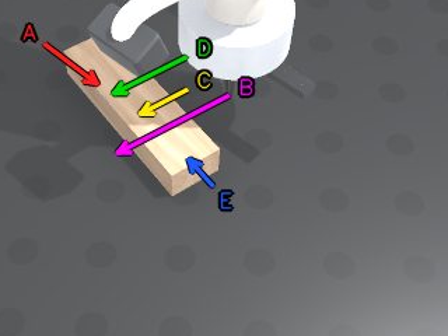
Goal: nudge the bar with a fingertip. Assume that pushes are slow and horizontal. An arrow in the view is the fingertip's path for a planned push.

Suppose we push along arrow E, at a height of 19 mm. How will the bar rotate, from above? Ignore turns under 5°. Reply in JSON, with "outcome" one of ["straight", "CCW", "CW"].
{"outcome": "straight"}
